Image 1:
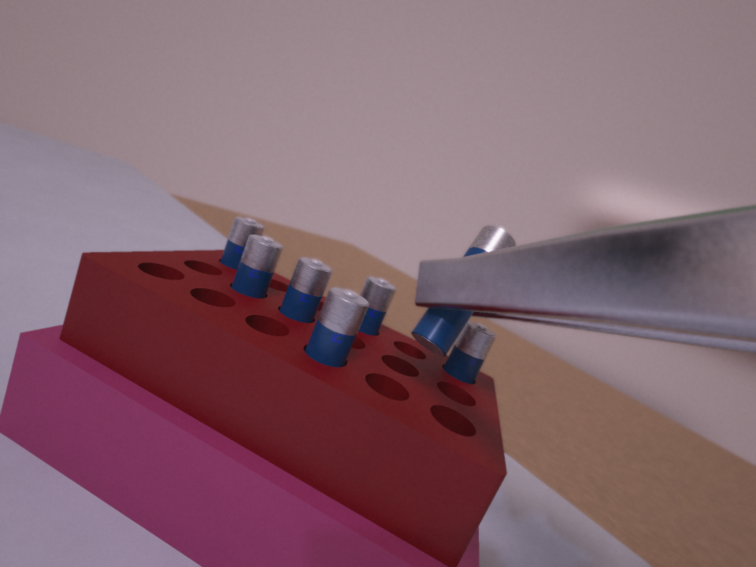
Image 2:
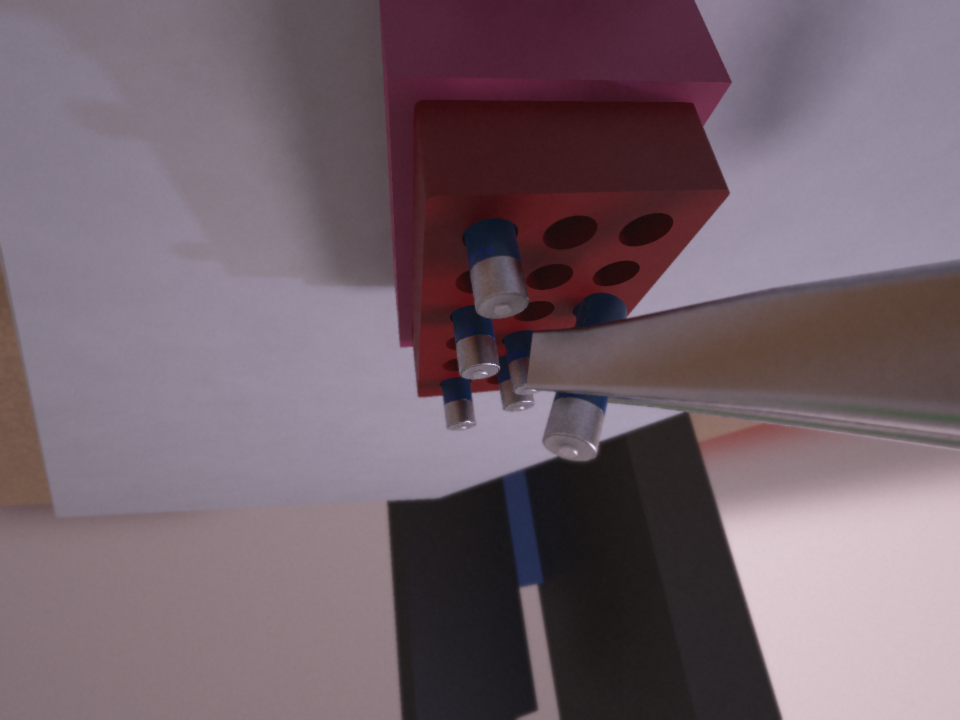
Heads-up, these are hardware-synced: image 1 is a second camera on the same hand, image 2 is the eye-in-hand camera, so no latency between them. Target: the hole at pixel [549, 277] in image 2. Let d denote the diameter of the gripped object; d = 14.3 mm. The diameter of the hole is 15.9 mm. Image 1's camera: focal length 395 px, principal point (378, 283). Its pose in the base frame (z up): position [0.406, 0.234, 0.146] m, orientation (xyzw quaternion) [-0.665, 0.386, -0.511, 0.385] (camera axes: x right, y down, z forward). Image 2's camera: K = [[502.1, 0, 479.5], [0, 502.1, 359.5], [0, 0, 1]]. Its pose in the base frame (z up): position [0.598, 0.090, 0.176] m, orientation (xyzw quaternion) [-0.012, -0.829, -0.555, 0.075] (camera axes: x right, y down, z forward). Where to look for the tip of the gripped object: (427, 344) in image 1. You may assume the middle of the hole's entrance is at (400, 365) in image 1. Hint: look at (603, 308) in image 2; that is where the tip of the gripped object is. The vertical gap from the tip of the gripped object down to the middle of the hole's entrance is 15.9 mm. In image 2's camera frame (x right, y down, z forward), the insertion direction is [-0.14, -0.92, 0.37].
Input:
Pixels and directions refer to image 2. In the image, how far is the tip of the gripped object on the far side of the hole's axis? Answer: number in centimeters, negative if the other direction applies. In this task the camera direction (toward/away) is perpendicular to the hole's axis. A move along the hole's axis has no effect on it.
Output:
-0.1
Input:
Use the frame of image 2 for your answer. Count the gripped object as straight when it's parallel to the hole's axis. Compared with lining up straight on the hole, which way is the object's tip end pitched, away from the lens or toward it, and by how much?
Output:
Away from the lens, 20°
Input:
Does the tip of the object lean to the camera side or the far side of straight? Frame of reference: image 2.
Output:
It leans to the far side, by 20°.
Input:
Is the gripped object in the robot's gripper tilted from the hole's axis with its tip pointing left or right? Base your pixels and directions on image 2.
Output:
right
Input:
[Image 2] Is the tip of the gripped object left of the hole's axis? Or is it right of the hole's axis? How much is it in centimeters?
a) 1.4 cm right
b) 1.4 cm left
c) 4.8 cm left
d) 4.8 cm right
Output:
a
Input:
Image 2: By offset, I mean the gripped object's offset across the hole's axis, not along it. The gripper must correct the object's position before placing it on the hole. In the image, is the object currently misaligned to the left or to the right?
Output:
To the right
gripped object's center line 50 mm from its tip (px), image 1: (498, 237)
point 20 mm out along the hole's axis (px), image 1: (420, 319)
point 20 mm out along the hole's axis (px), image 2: (561, 331)
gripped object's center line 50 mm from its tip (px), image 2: (568, 448)
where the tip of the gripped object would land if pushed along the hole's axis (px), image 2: (592, 264)
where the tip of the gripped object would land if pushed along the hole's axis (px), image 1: (409, 384)
